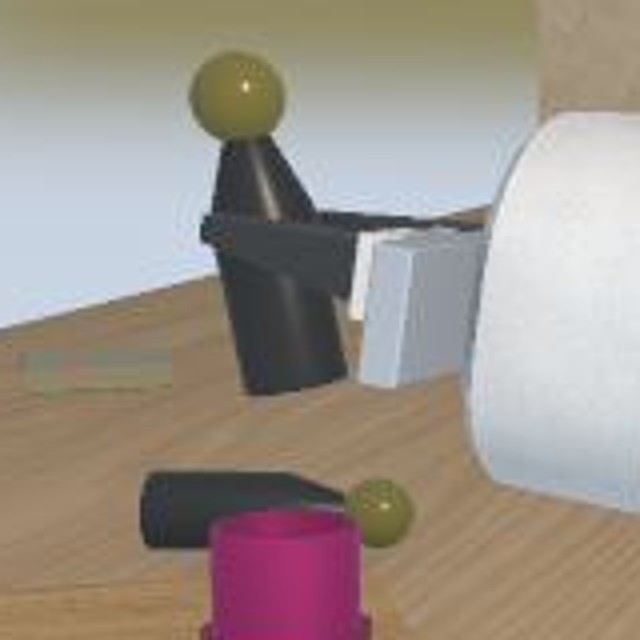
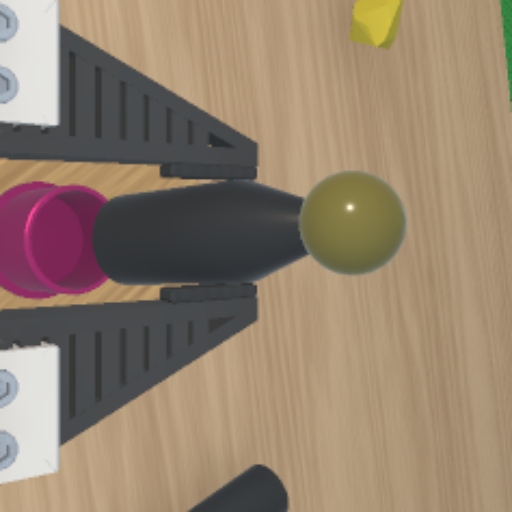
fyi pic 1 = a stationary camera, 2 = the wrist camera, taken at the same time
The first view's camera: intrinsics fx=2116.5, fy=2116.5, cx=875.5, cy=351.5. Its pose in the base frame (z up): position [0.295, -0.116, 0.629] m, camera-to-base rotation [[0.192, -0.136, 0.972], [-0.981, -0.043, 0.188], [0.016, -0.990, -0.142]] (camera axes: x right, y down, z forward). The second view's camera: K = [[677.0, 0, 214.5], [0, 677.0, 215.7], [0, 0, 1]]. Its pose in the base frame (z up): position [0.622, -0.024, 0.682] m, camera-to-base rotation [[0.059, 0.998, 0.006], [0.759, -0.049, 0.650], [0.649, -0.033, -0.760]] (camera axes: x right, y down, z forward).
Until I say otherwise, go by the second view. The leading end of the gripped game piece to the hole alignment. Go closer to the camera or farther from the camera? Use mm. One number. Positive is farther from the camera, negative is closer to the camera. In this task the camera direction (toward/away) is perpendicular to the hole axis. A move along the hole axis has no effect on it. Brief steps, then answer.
The second view: leading end at [125, 239], hole at [77, 239]
The first view: leading end at [297, 386], hole at [284, 524]
Let g be the gap along the axis, d the offset away from the second view's camera, and s the offset downward in the second view
s ≈ 0.2 mm
In the second view it looks 9.2 mm out along the axis: 0.48 g + 0.88 d = 9.2
In the first view it looks 23.4 mm out along the axis: 0.98 g + 0.11 d + 0.19 s = 23.4
Solving: g = 24.1 mm, d = -2.7 mm
Answer: 2.7
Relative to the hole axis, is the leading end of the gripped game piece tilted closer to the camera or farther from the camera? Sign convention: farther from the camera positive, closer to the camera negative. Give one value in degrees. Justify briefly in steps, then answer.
If it were straight, the gripped game piece would be seen about 33° from end-on
It's seen about 43° from end-on
Its rear end leans 43 - 33 = 10° farther from the camera, so its leading end points closer to the camera
Answer: -10
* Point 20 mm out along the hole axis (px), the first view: [281, 410]
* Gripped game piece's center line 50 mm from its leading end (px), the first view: [237, 94]
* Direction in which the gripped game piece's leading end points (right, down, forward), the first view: [0.16, 0.98, 0.14]
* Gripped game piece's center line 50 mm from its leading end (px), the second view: [355, 222]
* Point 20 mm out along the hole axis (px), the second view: [125, 238]
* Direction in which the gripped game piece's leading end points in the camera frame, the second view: [-0.77, 0.07, 0.63]
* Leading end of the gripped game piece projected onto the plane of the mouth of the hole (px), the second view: [65, 240]
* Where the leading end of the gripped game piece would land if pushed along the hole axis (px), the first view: [300, 525]
